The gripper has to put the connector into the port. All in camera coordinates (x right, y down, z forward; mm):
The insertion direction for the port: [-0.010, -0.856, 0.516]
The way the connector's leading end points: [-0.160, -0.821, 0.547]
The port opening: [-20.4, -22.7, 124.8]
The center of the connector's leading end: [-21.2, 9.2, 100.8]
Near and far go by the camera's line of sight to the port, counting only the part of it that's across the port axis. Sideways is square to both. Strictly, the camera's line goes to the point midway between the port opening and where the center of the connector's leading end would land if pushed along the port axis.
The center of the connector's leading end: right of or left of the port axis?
Left

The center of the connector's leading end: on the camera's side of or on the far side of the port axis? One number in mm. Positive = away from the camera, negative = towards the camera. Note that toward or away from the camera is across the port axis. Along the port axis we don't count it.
-4

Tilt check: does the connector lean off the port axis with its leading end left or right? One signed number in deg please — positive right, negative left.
-8

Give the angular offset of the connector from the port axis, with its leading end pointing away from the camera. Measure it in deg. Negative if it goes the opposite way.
4
